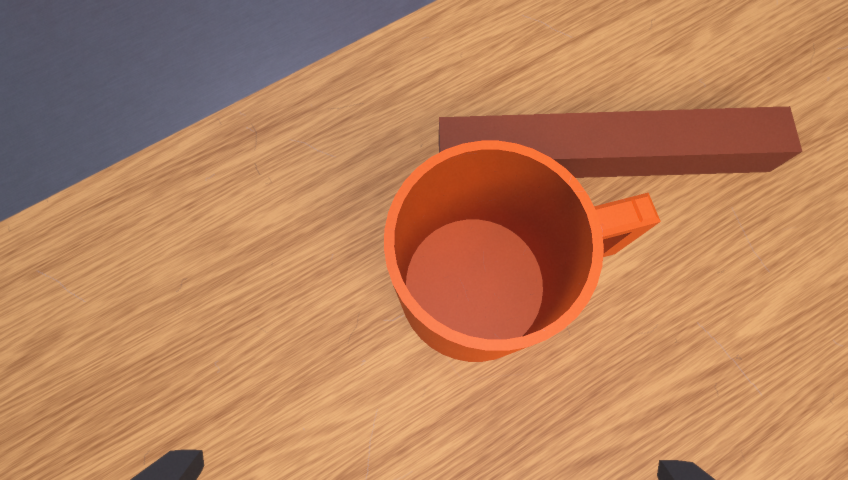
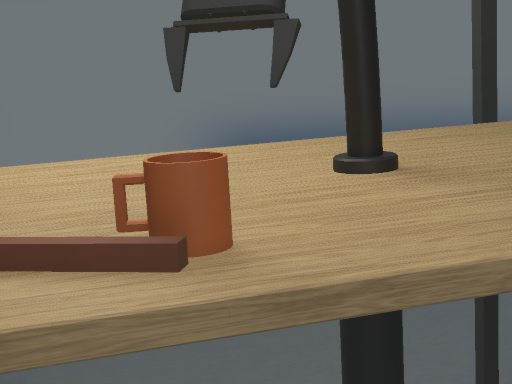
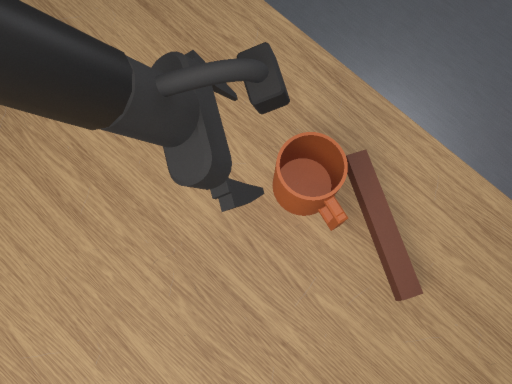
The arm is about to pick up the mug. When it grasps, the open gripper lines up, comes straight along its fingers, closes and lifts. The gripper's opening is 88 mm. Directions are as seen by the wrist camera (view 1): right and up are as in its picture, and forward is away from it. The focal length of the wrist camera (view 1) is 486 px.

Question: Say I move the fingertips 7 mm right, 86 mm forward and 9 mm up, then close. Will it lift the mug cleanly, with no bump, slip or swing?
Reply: No

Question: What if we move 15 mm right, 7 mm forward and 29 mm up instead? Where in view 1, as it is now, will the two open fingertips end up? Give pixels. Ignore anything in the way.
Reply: [291, 303] and [713, 310]
